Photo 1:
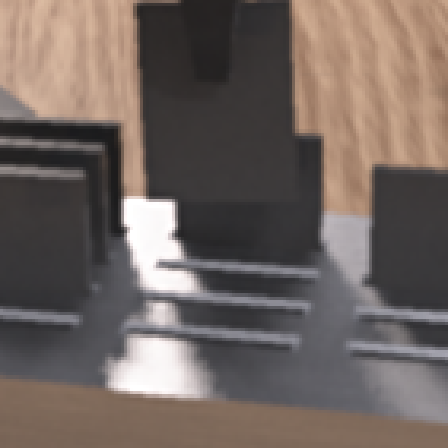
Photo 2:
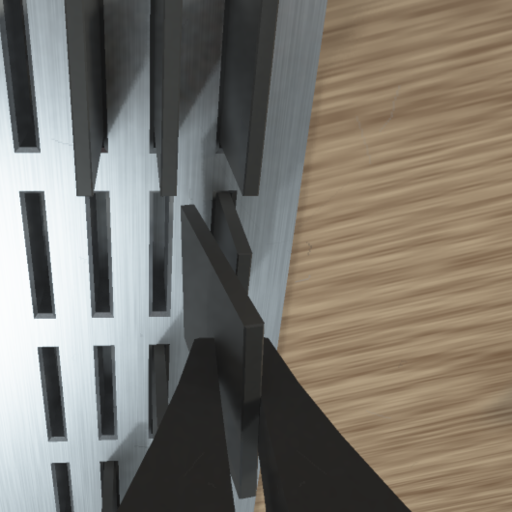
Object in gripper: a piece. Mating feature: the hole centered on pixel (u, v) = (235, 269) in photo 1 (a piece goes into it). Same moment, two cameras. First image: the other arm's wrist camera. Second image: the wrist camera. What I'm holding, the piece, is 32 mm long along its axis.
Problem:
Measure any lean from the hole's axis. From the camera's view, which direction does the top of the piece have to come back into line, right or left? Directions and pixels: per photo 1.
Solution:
Right

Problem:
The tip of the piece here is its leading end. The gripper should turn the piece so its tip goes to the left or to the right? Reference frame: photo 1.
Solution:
So the tip goes to the left.

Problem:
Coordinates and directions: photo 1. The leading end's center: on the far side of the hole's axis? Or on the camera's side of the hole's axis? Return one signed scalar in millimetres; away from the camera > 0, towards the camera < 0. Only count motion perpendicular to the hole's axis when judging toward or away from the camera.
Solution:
5

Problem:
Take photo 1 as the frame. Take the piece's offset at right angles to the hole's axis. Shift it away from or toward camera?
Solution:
Toward

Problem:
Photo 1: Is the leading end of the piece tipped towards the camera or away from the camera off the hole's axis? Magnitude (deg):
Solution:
towards, 7 deg

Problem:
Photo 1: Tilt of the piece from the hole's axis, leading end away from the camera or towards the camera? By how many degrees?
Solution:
towards, 7 deg

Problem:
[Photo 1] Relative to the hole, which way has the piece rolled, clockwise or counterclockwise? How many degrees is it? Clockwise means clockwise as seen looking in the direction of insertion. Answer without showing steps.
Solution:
counterclockwise, 3 deg

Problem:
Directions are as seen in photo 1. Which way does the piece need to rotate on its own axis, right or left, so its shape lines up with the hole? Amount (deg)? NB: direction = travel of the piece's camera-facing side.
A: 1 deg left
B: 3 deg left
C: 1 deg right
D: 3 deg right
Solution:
B

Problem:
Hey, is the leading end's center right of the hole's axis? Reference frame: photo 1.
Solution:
no

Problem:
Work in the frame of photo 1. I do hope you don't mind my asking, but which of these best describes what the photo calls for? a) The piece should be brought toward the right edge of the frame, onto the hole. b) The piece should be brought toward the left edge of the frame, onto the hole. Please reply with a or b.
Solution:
a
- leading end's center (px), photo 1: (222, 200)
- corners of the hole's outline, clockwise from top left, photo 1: (160, 259), (315, 272), (313, 280), (156, 267)
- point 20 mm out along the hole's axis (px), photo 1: (234, 152)
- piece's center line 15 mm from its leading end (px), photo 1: (217, 108)
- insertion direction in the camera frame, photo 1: [0.03, 0.93, 0.38]
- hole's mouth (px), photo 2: (160, 257)
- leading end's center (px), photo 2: (188, 273)
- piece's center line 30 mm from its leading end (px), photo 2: (245, 406)
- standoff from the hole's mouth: 10 mm
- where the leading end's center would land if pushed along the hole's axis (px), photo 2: (183, 243)
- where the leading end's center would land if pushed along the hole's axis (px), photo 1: (222, 257)

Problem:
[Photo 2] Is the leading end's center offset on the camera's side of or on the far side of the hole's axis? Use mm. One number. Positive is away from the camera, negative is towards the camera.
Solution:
-2
